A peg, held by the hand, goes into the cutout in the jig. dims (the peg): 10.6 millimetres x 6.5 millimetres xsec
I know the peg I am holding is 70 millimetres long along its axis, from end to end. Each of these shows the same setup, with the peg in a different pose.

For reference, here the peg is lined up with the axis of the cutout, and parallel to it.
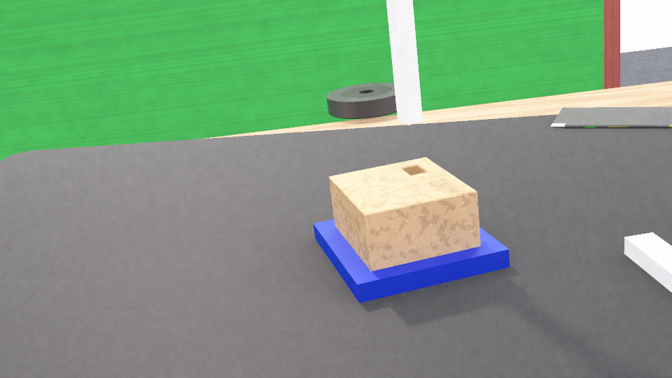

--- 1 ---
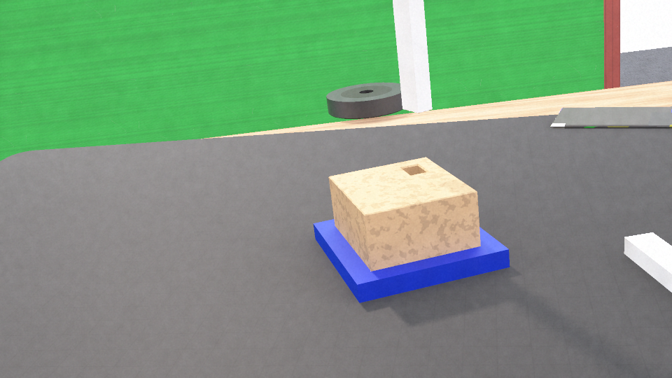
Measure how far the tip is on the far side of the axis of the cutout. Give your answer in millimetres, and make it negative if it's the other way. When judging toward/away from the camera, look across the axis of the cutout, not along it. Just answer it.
1
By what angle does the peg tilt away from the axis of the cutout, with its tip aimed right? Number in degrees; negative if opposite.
0.0
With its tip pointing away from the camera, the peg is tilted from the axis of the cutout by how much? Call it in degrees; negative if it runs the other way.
0.0
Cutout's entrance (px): (414, 169)
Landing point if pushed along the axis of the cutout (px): (422, 167)
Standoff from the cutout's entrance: 24 mm

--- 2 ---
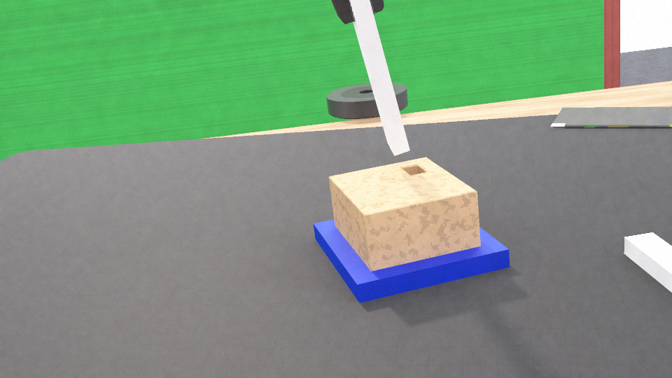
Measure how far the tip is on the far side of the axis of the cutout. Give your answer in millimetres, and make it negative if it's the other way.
2
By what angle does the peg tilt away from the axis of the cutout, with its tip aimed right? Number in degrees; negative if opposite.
8.3
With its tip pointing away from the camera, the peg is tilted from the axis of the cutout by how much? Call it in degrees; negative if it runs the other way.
16.5
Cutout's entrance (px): (414, 169)
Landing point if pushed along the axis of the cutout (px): (400, 168)
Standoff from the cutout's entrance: 9 mm

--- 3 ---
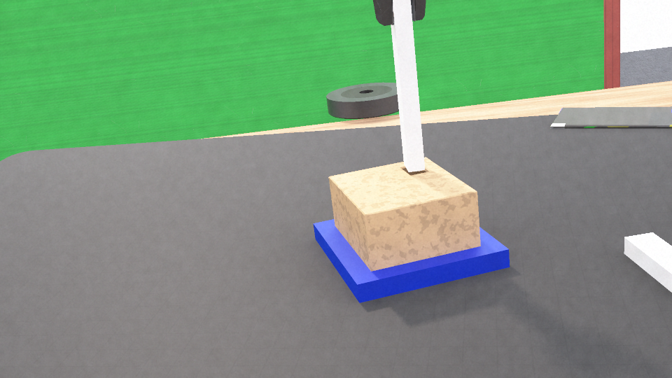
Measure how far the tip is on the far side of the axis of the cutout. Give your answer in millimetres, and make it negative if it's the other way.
0
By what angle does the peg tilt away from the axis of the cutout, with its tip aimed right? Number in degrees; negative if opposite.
0.0
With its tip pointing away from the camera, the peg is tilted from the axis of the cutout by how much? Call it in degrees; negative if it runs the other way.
0.0
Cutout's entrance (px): (414, 169)
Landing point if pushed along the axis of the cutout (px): (414, 169)
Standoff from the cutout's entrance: 1 mm
